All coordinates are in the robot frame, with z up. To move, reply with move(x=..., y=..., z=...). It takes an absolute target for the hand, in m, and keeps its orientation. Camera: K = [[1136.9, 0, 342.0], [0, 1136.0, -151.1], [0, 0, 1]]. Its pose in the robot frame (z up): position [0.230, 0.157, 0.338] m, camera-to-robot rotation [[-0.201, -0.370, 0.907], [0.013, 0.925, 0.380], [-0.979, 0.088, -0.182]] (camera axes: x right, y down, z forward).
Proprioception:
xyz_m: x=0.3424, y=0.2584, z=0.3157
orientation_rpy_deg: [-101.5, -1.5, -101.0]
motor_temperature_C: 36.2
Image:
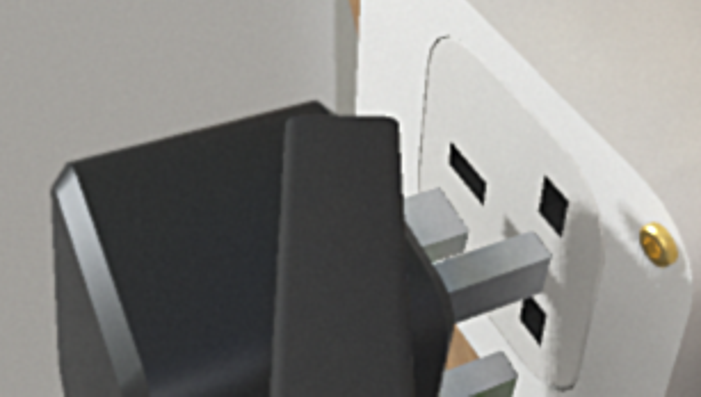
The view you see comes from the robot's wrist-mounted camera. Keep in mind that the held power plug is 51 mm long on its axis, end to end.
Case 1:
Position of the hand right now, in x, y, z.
x=0.3424, y=0.2584, z=0.3157
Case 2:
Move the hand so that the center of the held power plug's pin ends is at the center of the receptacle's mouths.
move(x=0.3498, y=0.2573, z=0.3112)
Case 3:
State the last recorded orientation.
[-101.5, -1.5, -101.0]
